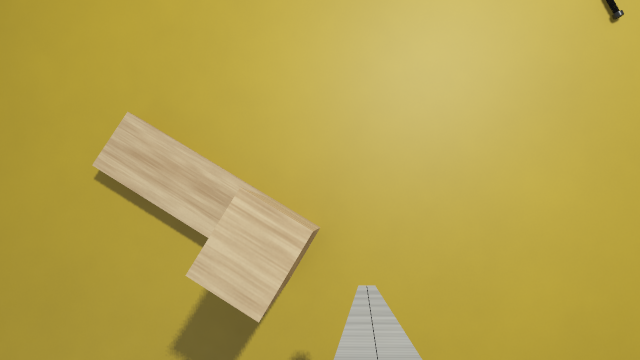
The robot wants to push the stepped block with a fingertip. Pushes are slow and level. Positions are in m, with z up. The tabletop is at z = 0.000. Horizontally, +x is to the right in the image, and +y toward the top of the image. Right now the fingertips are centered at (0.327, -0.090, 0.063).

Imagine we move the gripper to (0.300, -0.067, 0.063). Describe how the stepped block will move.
It slides, and turns counterclockwise by about 10° (seen from above).

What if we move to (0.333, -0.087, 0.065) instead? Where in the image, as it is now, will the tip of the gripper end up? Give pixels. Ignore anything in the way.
(386, 292)

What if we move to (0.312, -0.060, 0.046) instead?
(319, 207)

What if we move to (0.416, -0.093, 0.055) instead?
(637, 309)

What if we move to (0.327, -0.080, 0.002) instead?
(353, 252)

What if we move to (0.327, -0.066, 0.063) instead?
(364, 224)

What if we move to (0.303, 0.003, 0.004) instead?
(305, 86)
